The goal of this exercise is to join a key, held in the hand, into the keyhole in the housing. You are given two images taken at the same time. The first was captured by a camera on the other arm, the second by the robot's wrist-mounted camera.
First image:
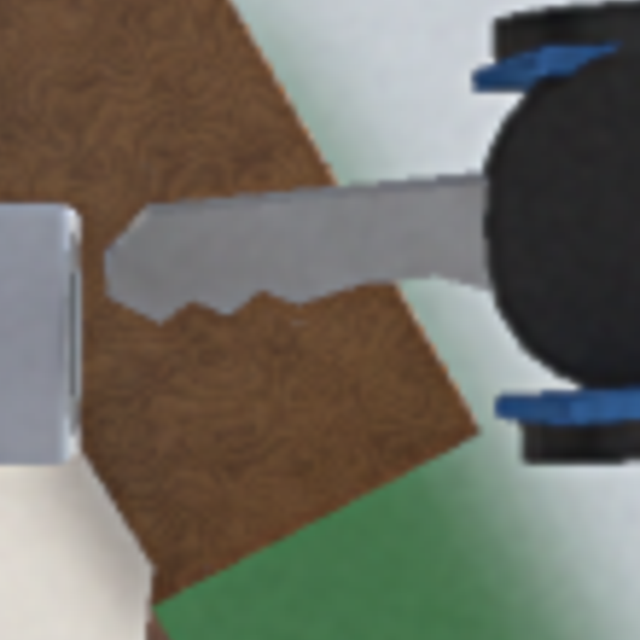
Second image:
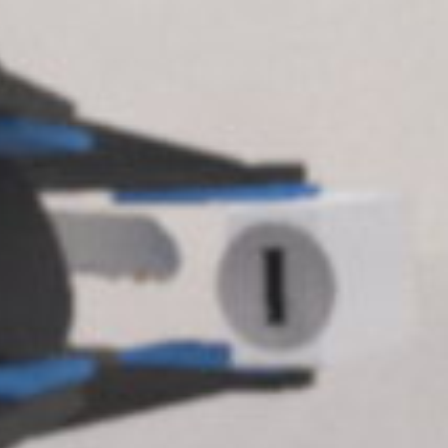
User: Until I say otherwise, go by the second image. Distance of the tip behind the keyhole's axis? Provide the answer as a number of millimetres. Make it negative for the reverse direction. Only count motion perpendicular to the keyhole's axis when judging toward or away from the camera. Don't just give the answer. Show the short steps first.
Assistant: The second image: tip at (171, 253), keyhole at (274, 286)
The first image: tip at (107, 274), keyhole at (73, 333)
Let g be the gap along the axis, d the offset away from the second image's camera, and s the offset downward in the second image
s ≈ -5.6 mm
In the second image it looks 9.8 mm out along the axis: 0.44 g + 0.9 d + 0.03 s = 9.8
In the first image it looks 2.1 mm out along the axis: 1.0 g - 0.08 d + 0.01 s = 2.1
Solving: g = 2.9 mm, d = 9.6 mm
Answer: 9.6
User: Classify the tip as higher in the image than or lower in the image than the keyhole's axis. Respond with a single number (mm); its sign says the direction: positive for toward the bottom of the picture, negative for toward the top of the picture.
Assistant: -5.6
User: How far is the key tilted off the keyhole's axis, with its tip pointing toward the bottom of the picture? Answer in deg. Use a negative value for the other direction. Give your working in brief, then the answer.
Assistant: Tip at (171, 253)
30 mm back along its center line: (6, 250)
If it were straight, that would be at (10, 281)
The difference has a component of 31.1 px toward the top of the picture
At about 11.03 px/mm, that's 31.1 / 11.03 = 2.8 mm
Its tail end leans asin(2.8 / 30) = 5° that way, so its tip points toward the bottom of the picture
Answer: 5
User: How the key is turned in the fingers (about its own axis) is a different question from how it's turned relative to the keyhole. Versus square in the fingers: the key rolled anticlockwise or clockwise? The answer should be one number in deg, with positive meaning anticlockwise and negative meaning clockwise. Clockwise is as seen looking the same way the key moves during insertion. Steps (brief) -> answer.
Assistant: Across its tip, its midline runs from (167, 243) to (175, 264)
Square in the fingers, that would run from (171, 242) to (171, 264)
So it's rolled about 23° anticlockwise
Answer: 23
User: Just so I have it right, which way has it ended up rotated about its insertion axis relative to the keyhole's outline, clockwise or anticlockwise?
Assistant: Anticlockwise
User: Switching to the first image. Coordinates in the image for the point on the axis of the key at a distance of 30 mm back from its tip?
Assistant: (597, 226)
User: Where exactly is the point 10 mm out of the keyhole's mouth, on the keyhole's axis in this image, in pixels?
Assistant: (222, 333)
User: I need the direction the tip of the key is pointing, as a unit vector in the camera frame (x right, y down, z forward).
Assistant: [-0.99, 0.10, 0.13]
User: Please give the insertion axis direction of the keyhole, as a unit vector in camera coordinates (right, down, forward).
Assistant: [-0.99, 0.00, 0.13]
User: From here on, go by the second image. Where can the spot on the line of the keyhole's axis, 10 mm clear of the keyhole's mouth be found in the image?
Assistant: (231, 297)
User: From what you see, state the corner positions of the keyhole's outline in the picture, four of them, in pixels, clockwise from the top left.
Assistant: (262, 247), (283, 247), (287, 326), (265, 326)
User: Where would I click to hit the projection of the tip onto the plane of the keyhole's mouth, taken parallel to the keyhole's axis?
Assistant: (184, 251)
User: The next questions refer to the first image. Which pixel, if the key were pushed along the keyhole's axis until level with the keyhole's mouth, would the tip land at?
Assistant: (60, 274)
